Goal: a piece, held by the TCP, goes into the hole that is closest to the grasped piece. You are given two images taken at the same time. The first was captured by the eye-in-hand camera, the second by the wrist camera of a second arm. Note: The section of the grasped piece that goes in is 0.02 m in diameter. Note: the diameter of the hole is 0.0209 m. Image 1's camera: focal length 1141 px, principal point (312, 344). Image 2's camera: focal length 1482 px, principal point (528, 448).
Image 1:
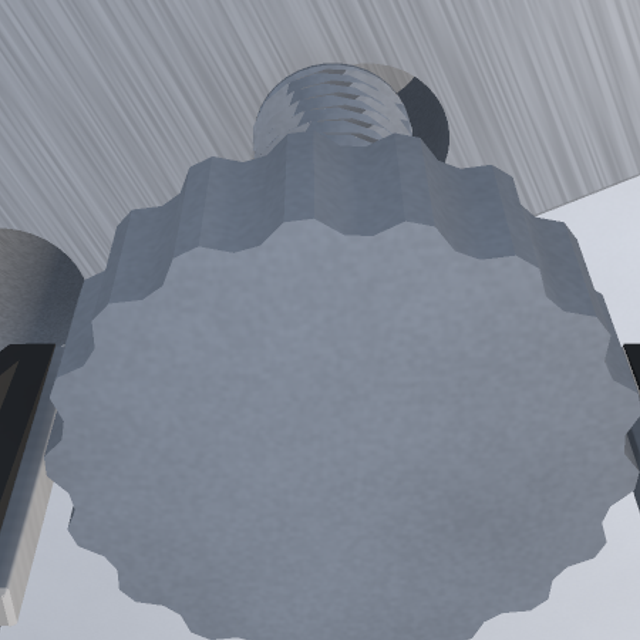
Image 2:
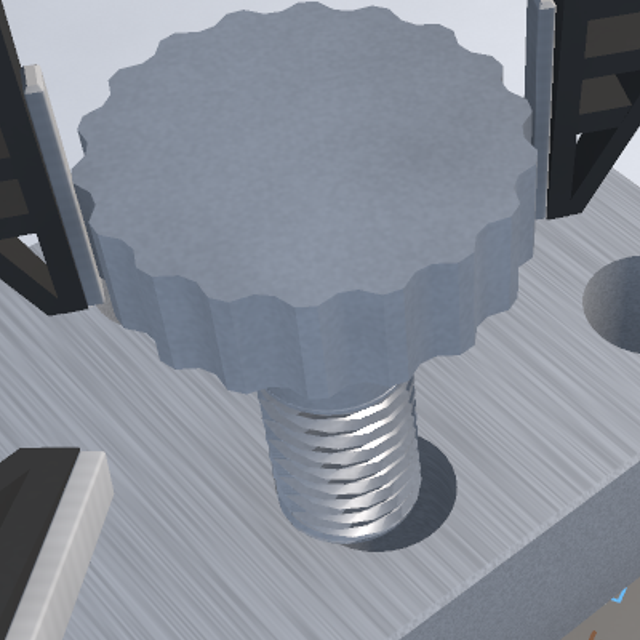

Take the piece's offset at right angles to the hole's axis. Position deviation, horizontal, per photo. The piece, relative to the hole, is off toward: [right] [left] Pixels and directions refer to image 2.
Left
